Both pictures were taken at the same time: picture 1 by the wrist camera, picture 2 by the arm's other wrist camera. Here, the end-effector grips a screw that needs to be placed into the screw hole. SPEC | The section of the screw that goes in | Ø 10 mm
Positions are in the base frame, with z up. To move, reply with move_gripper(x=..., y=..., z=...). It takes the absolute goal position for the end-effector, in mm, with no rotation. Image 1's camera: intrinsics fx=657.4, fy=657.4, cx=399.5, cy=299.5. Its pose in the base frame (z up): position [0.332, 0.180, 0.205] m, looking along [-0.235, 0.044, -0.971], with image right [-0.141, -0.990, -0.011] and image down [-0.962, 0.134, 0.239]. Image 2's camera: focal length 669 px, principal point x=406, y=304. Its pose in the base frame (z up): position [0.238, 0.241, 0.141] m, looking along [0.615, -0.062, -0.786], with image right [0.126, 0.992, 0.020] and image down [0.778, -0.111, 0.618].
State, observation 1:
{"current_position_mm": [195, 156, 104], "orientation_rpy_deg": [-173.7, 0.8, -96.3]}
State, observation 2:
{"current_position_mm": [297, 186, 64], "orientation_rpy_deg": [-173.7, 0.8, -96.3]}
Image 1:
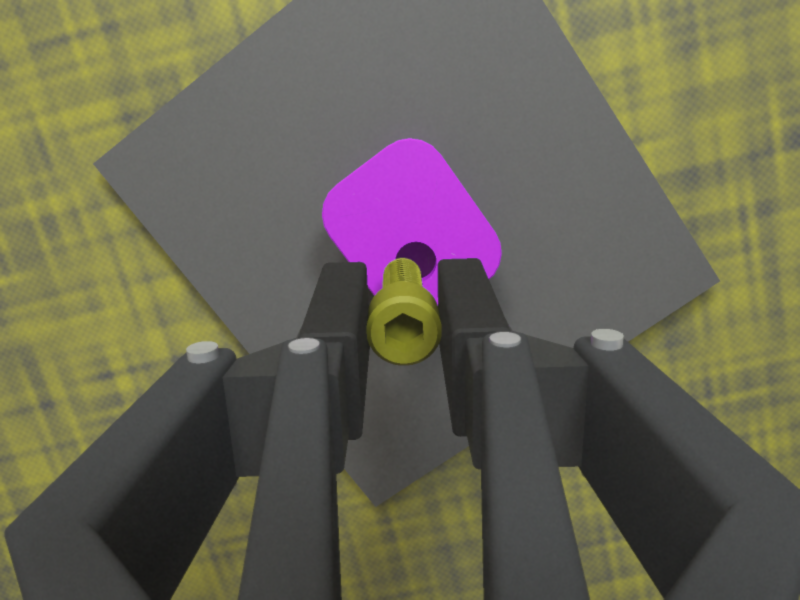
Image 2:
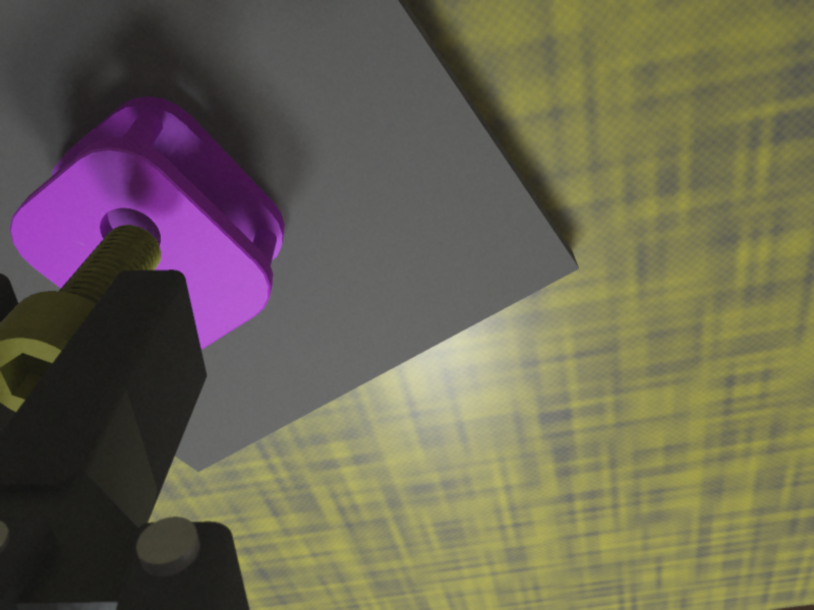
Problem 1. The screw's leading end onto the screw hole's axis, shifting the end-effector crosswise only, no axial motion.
move_gripper(x=298, y=182, z=64)
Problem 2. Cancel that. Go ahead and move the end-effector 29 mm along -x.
move_gripper(x=268, y=186, z=64)
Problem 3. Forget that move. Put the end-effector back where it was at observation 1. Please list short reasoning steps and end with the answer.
Now at [297, 186, 64]
Move by [-102, -30, 40]
x: 297 - 102 = 195
y: 186 - 30 = 156
z: 64 + 40 = 104
Final answer: move_gripper(x=195, y=156, z=104)
